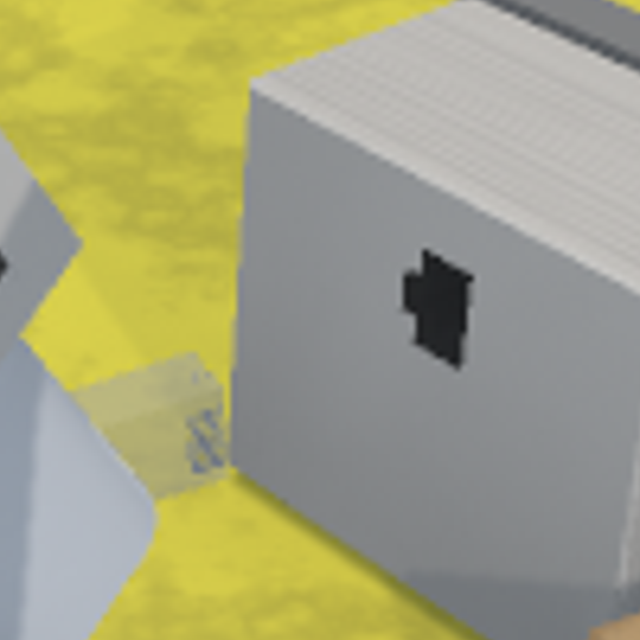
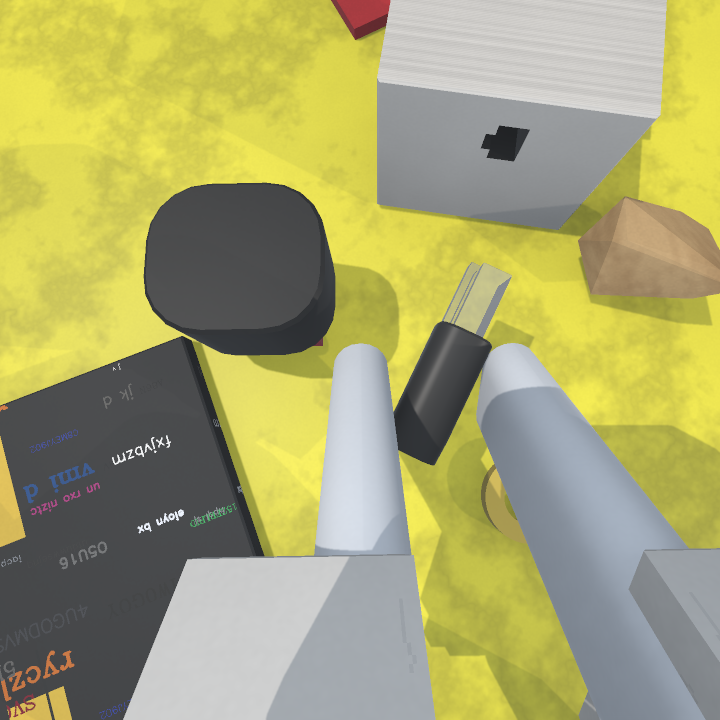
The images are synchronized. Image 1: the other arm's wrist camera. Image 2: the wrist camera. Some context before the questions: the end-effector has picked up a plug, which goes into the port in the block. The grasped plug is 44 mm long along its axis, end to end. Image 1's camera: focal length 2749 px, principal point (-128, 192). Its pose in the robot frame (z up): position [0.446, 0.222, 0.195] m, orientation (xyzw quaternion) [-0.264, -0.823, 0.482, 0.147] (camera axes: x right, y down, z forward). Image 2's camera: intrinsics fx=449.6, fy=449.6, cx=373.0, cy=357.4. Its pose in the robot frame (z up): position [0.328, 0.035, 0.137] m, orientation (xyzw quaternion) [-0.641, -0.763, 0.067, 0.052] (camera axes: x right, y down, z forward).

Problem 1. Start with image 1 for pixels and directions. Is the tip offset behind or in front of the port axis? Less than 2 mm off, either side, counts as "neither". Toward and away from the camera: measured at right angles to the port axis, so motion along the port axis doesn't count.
neither
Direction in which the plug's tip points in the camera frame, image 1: [0.94, -0.28, 0.22]
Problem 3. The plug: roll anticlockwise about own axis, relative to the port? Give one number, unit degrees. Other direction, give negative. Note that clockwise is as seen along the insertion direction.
-2
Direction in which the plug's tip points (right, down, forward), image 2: [0.43, -0.90, 0.02]
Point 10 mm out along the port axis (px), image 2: (502, 182)
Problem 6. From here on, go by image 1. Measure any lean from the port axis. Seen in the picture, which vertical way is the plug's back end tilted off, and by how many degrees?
Up, 6°
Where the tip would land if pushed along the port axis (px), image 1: (442, 308)
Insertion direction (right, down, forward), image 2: [0.15, -0.97, 0.17]
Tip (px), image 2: (491, 274)
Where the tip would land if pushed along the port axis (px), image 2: (507, 144)
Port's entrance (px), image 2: (507, 144)
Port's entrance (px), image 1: (442, 310)
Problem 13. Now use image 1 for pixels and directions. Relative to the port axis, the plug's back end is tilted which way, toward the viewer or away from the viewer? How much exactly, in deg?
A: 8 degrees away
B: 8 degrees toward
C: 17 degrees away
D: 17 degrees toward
C
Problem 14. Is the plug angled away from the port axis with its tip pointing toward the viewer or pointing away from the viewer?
Toward
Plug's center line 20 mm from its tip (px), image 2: (453, 354)
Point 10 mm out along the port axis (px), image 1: (375, 341)
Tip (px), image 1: (211, 414)
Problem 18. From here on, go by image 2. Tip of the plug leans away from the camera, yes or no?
No
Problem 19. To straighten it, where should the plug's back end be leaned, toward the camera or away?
It should be leaned toward the camera.
